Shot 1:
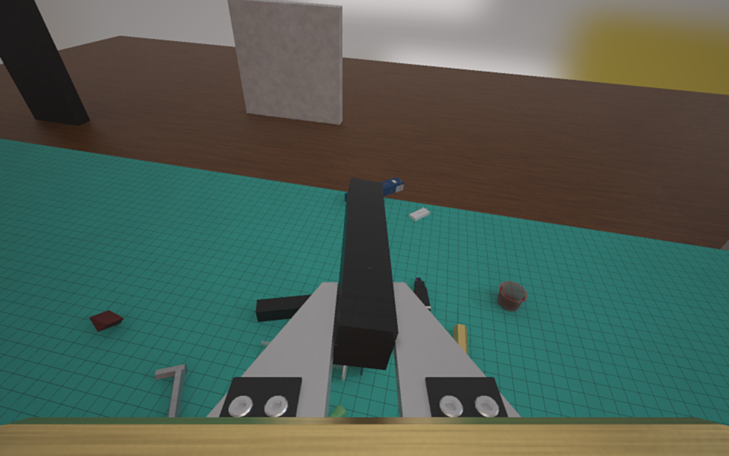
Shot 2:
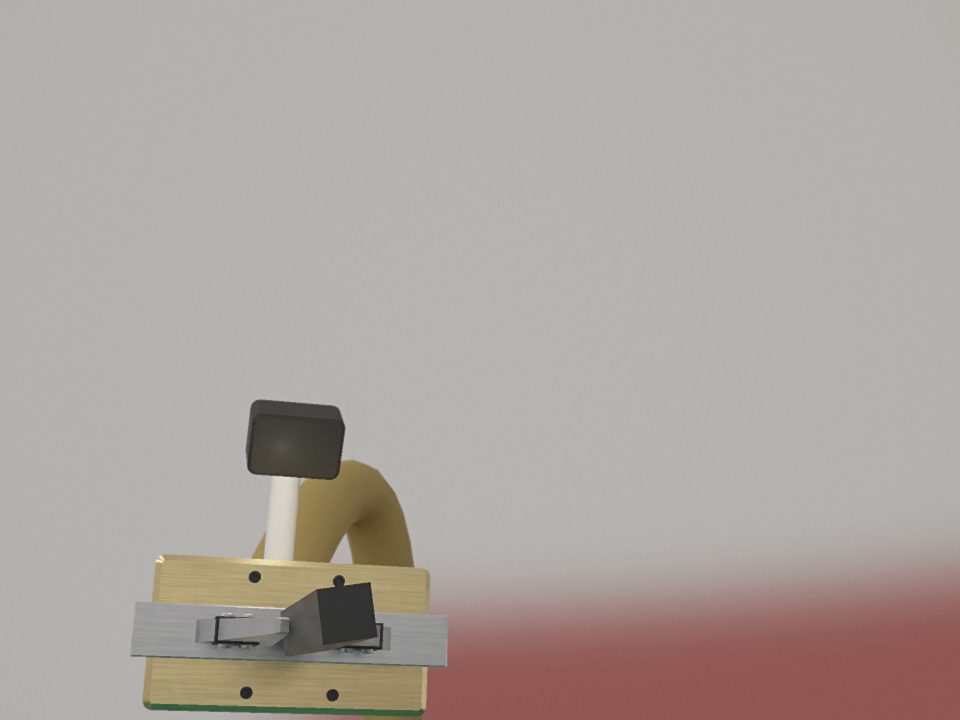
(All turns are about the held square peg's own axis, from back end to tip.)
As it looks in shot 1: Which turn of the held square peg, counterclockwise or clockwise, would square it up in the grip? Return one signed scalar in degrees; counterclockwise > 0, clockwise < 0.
10.3
